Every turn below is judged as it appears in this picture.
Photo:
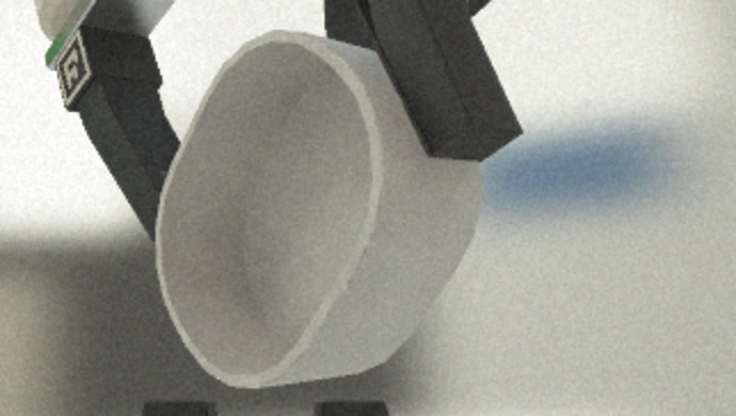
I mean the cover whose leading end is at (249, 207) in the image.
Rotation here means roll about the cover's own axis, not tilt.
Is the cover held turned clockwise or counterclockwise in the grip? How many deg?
Counterclockwise, 22.7°
